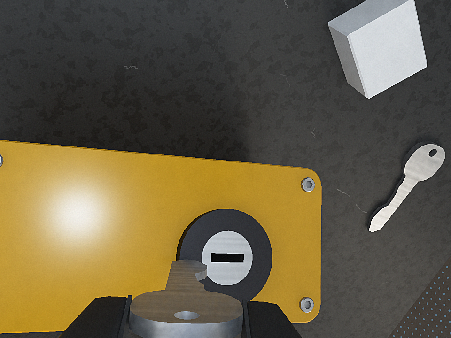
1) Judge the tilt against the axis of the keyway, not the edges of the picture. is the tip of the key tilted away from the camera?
yes
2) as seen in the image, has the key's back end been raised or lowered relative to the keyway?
it's been lowered.
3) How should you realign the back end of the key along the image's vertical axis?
Tilt it up
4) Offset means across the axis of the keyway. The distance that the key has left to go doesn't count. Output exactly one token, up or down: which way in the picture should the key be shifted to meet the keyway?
up
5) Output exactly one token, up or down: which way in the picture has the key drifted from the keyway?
down
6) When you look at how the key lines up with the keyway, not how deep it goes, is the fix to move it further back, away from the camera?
Yes
